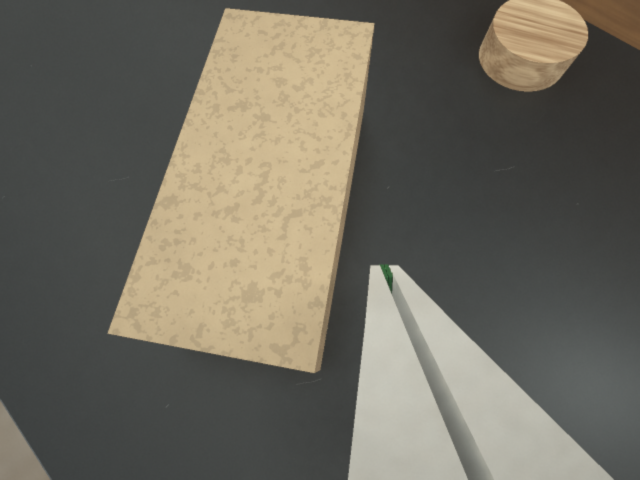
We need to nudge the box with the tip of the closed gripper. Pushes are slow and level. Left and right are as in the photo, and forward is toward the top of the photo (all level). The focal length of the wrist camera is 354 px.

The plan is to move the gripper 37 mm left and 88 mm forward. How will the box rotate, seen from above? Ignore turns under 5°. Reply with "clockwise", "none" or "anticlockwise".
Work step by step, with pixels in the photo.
The push goes from (383, 273) to (308, 123).
In the photo, it goes mostly up.
The center of mass is at (272, 189). Projected to the push's height, it's at (266, 170).
The push's line passes right of the center of mass.
Pushing up, right of the center of mass, turns it counterclockwise.
Answer: anticlockwise
